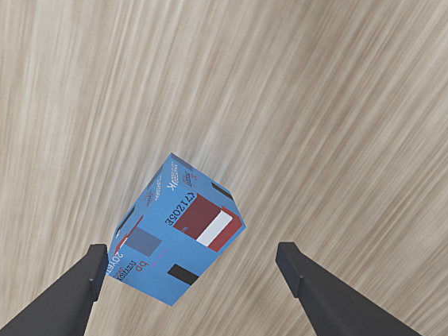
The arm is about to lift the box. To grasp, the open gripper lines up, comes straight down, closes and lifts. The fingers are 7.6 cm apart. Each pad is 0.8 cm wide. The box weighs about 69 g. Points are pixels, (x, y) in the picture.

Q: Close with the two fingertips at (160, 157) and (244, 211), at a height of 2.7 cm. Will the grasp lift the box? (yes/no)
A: yes
